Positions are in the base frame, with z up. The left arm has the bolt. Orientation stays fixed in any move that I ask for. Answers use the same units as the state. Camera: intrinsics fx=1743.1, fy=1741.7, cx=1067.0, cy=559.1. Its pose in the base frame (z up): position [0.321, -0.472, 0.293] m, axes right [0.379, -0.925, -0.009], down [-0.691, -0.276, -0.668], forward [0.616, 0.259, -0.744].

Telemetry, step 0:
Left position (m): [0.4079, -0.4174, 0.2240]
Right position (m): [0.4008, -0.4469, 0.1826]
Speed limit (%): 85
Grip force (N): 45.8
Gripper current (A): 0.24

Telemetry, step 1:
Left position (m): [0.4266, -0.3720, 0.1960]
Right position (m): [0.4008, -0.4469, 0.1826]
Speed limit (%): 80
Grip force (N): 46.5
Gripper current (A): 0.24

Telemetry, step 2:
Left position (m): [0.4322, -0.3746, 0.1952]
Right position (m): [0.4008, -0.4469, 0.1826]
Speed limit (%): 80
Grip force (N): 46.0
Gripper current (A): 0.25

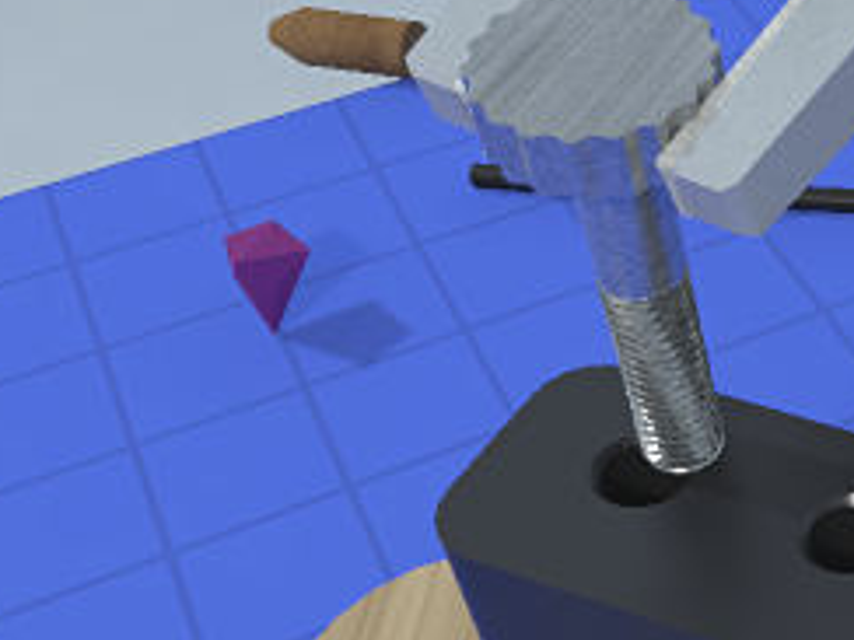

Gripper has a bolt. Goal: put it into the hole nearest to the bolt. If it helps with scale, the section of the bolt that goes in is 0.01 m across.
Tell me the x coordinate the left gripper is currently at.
0.4322 m
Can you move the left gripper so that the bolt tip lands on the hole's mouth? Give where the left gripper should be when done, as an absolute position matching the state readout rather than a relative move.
[0.4278, -0.3712, 0.1937]
